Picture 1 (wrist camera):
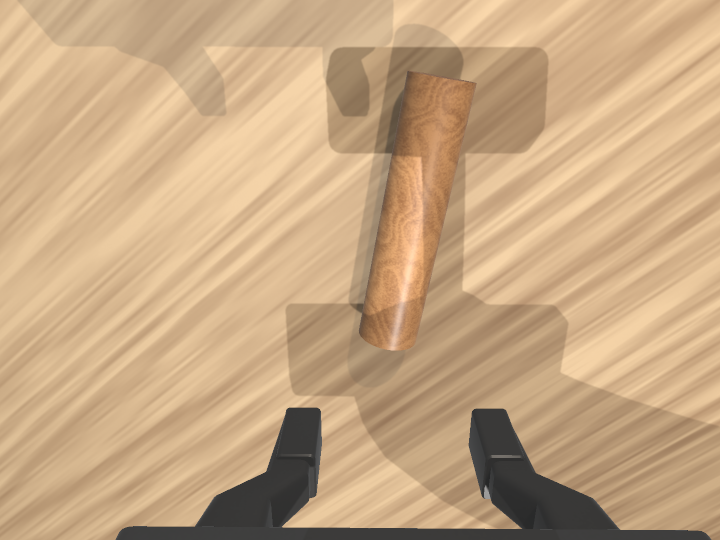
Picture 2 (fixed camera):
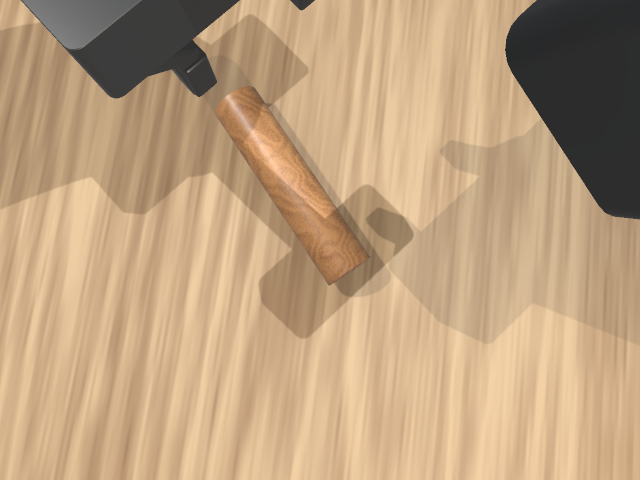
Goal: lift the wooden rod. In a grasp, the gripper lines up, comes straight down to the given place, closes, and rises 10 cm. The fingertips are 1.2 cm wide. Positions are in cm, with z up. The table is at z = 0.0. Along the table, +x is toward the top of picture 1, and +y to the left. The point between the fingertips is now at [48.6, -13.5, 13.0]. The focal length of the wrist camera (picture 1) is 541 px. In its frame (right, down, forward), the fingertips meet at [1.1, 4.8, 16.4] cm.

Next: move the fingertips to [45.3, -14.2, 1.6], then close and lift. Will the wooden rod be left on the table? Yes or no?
No
